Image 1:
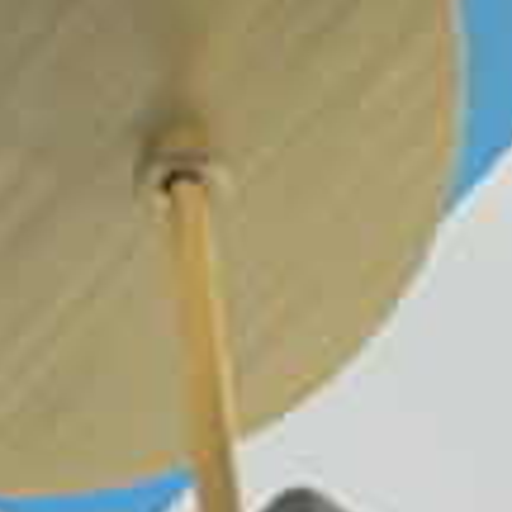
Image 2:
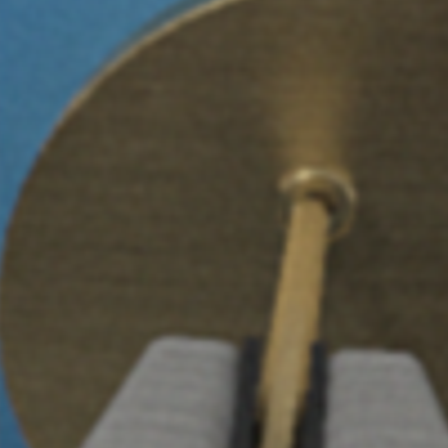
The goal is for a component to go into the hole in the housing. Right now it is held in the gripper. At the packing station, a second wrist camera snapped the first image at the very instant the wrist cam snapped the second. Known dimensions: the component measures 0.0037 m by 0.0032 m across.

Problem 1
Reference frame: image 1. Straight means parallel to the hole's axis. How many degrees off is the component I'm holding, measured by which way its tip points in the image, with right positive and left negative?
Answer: -3°
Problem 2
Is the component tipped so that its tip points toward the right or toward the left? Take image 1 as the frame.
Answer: Its tip points toward the left.
